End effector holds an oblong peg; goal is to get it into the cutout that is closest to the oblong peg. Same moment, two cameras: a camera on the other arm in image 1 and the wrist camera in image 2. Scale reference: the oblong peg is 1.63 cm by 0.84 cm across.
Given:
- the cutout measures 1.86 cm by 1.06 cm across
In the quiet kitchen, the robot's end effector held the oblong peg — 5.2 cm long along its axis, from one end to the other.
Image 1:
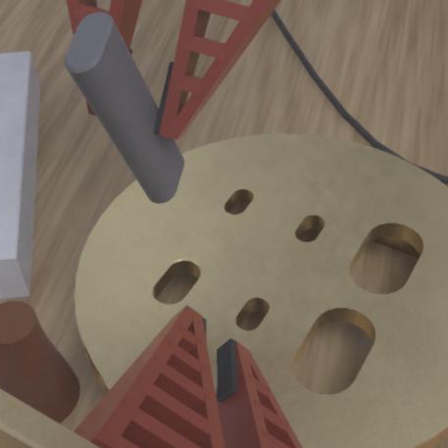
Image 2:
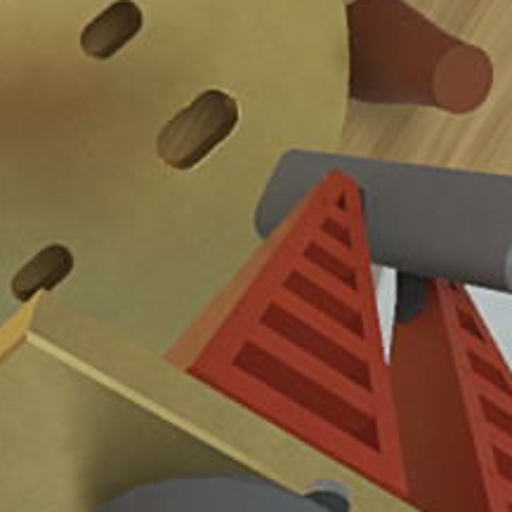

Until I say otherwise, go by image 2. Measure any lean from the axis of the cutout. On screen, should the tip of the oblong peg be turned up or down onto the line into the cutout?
up

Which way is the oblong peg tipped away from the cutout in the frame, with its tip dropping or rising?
dropping

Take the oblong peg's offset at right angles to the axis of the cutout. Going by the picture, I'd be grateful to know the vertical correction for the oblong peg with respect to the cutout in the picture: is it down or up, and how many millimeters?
Up, 1.2 mm

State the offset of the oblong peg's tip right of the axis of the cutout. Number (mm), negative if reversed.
-0.6

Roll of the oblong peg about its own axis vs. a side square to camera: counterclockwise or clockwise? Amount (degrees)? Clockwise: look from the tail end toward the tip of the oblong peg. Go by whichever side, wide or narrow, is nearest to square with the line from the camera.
Clockwise, 20°

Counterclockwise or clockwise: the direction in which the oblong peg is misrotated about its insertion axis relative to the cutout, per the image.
counterclockwise

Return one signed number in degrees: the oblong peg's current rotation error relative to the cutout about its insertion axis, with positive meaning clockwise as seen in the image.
-14

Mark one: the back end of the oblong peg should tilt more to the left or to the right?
left
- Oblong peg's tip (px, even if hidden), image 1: (166, 178)
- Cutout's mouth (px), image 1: (176, 281)
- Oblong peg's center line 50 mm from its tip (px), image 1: (91, 47)
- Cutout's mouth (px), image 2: (198, 129)
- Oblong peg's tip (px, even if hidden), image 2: (281, 194)
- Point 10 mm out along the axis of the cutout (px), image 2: (216, 142)
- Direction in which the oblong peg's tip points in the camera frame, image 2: [-0.72, -0.08, 0.69]
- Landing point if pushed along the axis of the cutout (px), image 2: (196, 136)
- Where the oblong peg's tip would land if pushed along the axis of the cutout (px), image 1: (177, 277)

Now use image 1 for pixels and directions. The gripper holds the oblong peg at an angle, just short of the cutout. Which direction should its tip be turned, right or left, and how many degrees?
Left, 15 degrees

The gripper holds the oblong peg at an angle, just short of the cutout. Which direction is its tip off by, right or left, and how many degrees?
Right, 15 degrees

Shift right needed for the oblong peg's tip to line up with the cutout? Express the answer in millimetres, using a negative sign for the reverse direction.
-0.2

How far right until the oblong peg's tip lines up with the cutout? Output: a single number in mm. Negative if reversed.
-0.2
